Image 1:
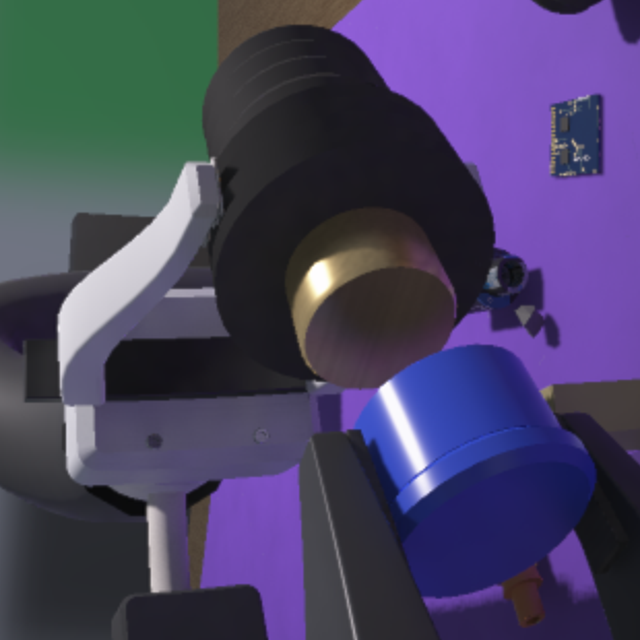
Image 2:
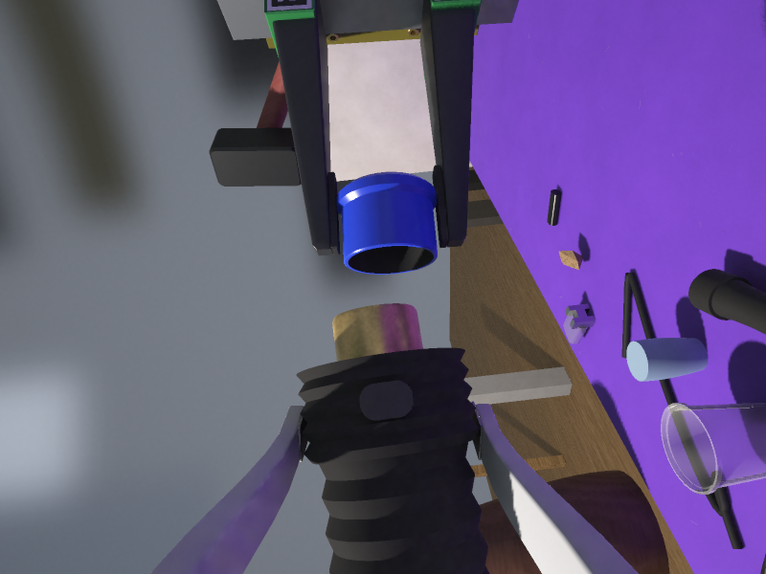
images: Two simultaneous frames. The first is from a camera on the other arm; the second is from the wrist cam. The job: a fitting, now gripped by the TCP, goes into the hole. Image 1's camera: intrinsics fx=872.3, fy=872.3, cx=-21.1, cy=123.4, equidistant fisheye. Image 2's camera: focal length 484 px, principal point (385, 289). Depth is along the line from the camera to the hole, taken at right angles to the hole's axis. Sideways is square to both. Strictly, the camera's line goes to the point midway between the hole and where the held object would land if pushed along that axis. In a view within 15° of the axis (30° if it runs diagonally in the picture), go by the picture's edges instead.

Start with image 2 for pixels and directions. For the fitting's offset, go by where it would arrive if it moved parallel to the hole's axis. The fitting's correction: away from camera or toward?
Toward the camera.
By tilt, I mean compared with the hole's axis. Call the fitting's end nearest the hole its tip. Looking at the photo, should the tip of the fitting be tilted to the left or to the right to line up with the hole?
To the right.
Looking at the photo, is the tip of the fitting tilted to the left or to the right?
To the left.
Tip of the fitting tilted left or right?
Left
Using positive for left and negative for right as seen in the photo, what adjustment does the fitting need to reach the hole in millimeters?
-6.7 mm
